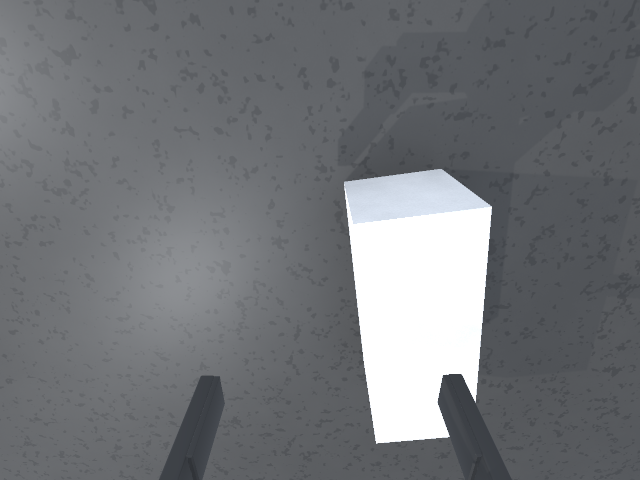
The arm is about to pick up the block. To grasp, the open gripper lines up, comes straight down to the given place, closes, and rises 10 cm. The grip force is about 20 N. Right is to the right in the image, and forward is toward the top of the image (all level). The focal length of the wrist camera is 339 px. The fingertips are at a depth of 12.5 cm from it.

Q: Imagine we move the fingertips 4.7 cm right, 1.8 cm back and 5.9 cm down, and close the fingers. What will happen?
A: It's held firmly, and lifts cleanly.
